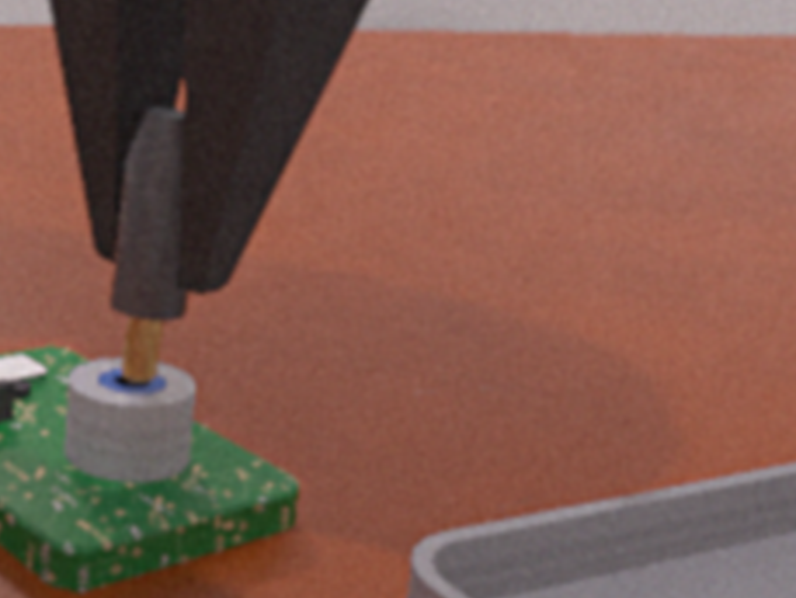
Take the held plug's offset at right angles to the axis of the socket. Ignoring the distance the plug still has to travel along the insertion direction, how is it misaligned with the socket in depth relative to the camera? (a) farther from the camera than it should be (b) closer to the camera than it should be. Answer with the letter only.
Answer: b
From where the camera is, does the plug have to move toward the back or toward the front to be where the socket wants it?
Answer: back
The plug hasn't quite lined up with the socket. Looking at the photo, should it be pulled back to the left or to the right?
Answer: It should be pulled back to the left.
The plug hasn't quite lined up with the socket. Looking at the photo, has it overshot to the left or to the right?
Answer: It has overshot to the right.
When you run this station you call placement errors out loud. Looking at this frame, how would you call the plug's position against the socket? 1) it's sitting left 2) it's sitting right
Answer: 2
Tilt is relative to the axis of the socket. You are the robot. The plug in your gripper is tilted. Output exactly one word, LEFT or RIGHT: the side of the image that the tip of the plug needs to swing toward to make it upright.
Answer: RIGHT
